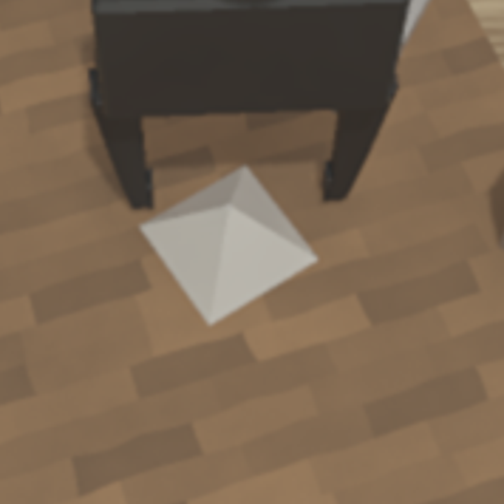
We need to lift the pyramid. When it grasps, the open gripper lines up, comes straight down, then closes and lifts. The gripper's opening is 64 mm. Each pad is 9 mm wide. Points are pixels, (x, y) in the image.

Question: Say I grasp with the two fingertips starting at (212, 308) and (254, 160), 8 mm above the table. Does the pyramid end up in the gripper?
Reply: No
